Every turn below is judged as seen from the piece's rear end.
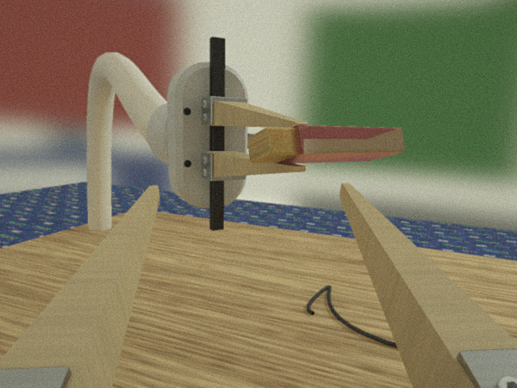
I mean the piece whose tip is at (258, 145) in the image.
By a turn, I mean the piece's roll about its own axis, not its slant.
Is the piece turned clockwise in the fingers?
yes
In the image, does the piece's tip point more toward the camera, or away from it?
toward
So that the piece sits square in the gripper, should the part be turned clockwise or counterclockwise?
counterclockwise
